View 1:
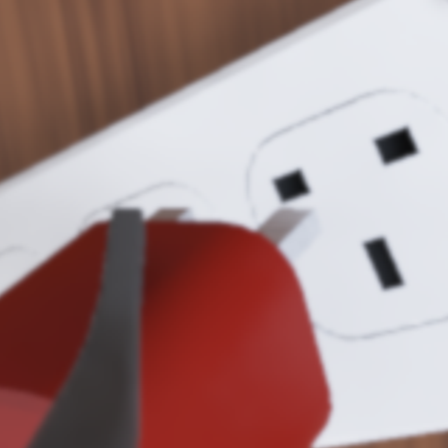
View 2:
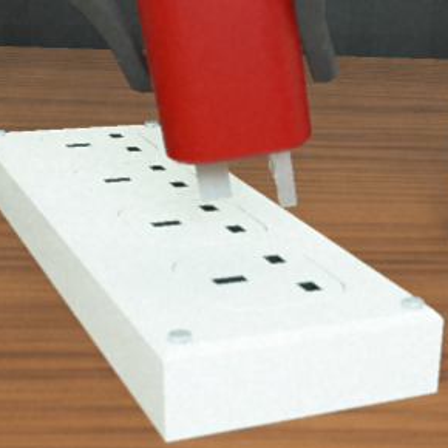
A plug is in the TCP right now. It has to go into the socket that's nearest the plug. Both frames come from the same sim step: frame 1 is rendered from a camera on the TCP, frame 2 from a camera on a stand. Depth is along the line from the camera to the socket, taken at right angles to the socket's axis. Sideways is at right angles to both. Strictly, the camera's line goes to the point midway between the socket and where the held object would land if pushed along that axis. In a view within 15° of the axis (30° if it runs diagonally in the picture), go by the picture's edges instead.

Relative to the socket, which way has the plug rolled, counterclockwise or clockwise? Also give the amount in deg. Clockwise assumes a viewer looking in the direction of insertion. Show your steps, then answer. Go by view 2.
Across its tip, its midline runs from [201, 200] to [290, 186]
Matched to the socket, that would run from [203, 204] to [287, 181]
So it's rolled about 18° clockwise
Final answer: clockwise, 18 degrees

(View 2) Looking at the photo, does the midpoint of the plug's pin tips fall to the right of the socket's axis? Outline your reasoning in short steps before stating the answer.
Tip at [246, 193], socket at [257, 276]
Gap along the axis ≈ 19.4 mm
Pushed straight in, it lands at [245, 265]
Its miss has a component of 12.0 px left
Scale that way ≈ 3.89 px/mm
Offset = 12.0 / 3.89 = 3.1 mm
Final answer: no

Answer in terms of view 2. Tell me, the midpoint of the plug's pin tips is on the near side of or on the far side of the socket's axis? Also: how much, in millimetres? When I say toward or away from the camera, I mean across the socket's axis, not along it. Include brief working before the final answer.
View 2: tip at [246, 193], socket at [257, 276]
View 1: tip at [254, 272], socket at [364, 221]
Let g be the gap along the axis, d the offset away from view 2's camera, and s the offset to the right in view 2
s ≈ -3.1 mm
In view 2 it looks 21.1 mm out along the axis: 0.94 g + 0.34 d = 21.1
In view 1 it looks -2.0 mm across the axis (down is positive): -0.55 d - 0.84 s = -2.0
Solving: g = 19.4 mm, d = 8.4 mm
Final answer: far side, 8.4 mm

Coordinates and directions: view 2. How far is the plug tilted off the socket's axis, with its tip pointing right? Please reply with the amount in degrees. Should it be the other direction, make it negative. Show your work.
Tip at [246, 193]
30 mm back along its center line: [227, 75]
If it were straight, that would be at [247, 72]
The difference has a component of 19.7 px left
At about 4.16 px/mm, that's 19.7 / 4.16 = 4.7 mm
Its rear end leans asin(4.7 / 30) = 9° that way, so its tip points right
Final answer: 9

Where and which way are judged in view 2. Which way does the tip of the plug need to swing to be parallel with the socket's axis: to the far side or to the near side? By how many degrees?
near side, 5 degrees

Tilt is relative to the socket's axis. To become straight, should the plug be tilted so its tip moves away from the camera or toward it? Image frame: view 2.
It should be tilted so its tip moves toward the camera.
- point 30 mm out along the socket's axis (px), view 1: [256, 286]
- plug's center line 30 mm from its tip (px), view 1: [143, 384]
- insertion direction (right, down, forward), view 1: [0.64, -0.27, 0.72]
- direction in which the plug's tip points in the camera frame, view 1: [0.55, -0.42, 0.72]
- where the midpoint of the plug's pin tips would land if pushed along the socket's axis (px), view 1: [322, 232]

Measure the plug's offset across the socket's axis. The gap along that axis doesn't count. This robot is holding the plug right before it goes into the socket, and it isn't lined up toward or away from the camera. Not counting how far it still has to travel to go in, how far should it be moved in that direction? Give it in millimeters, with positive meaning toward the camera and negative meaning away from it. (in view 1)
+8.7 mm

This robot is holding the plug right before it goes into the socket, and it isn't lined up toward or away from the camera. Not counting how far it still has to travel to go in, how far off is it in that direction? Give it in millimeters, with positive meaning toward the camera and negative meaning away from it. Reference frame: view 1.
-8.7 mm

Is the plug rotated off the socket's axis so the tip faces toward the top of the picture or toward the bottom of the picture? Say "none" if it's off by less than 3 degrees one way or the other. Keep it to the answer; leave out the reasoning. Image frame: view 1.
up

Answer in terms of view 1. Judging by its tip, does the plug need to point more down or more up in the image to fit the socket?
down
